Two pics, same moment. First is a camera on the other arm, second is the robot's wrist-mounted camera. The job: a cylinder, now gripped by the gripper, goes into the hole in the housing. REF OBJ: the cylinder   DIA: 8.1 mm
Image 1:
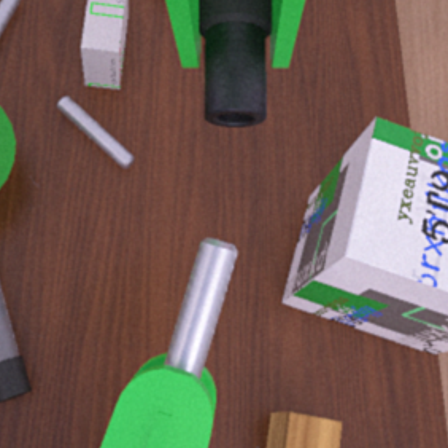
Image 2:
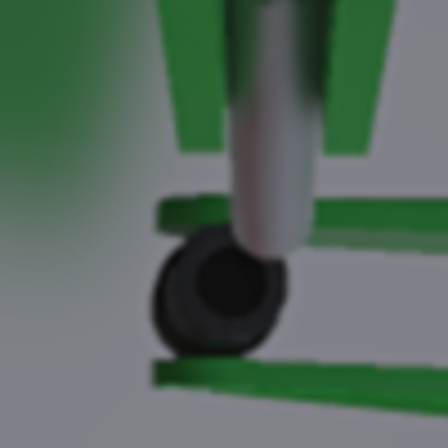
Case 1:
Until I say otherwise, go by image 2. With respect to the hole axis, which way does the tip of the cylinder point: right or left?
Right

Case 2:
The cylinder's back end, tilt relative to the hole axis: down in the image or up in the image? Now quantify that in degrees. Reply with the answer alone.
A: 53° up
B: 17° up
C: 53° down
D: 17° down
B

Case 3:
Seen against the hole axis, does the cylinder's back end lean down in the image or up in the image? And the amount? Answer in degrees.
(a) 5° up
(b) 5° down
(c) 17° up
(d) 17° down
c

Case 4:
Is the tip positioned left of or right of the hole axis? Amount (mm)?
Right, 2.0 mm

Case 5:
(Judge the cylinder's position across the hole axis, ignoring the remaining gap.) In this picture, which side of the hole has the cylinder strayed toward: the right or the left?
It has strayed toward the right.
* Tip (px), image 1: (220,241)
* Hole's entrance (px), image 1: (235,119)
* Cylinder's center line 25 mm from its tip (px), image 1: (186,356)
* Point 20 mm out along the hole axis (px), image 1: (235,208)
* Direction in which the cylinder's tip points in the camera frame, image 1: [0.29, -0.96, 0.06]
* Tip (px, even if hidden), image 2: (271,225)
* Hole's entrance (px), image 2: (231,281)
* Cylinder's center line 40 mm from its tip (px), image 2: (275,13)
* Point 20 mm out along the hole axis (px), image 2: (245,262)
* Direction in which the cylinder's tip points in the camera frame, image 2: [0.01, 0.25, 0.97]
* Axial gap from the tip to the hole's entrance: 27.2 mm
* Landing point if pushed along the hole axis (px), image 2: (248,255)
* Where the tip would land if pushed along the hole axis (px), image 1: (221,117)
